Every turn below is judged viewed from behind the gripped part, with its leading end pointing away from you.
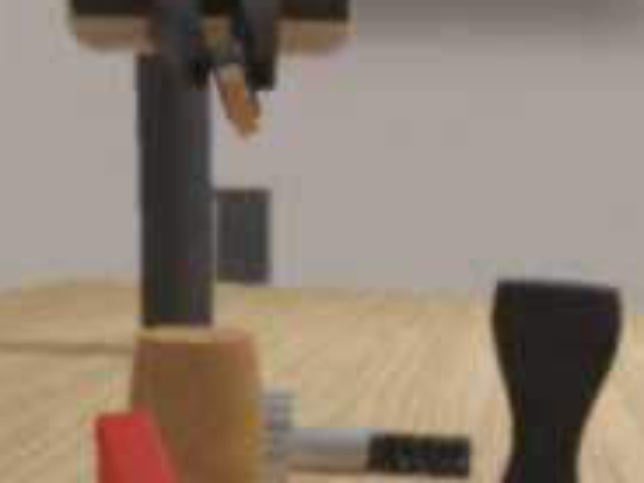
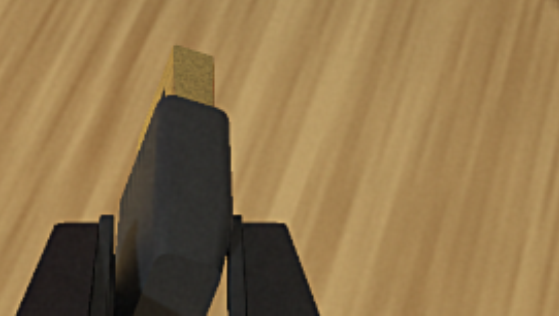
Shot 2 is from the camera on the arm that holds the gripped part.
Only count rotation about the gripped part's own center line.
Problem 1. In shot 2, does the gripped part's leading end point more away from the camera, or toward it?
away
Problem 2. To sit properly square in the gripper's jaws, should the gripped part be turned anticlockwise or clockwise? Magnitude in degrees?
19° anticlockwise
